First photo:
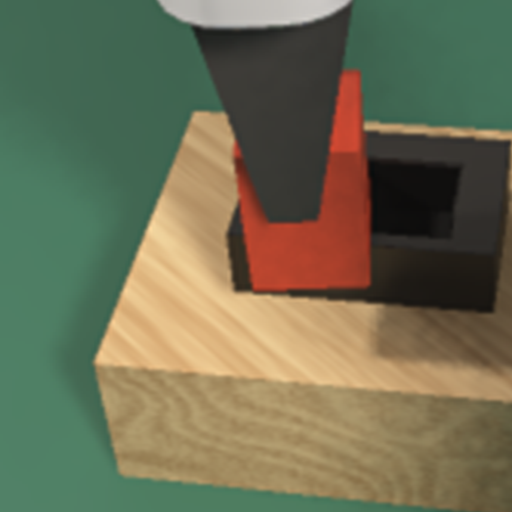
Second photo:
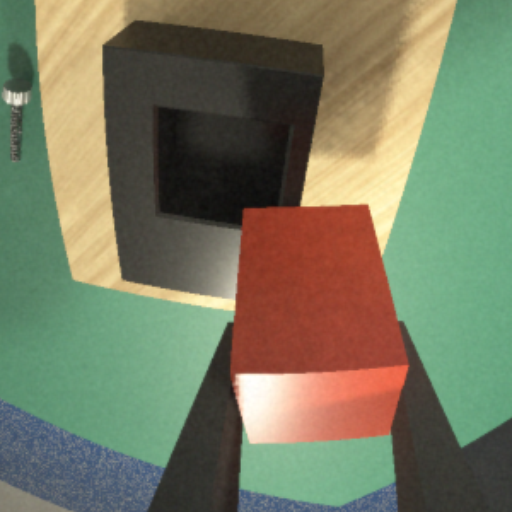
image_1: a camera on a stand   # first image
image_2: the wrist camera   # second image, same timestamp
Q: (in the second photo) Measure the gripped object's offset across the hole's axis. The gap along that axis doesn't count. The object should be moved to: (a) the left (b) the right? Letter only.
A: a
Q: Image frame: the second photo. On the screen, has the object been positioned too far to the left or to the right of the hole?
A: It has been positioned too far to the right.
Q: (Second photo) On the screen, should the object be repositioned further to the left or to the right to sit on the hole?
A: It should be repositioned further to the left.
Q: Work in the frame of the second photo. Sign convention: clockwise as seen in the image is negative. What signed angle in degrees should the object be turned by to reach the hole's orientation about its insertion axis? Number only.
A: -9.1
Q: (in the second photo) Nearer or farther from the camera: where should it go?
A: nearer
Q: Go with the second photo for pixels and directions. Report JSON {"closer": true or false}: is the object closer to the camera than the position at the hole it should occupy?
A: {"closer": false}
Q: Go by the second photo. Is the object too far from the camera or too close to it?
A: Too far from the camera, by 22 mm.
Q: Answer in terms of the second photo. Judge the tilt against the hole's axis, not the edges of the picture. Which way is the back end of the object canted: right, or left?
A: It's canted right.
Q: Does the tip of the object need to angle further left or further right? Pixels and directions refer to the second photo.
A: Further right
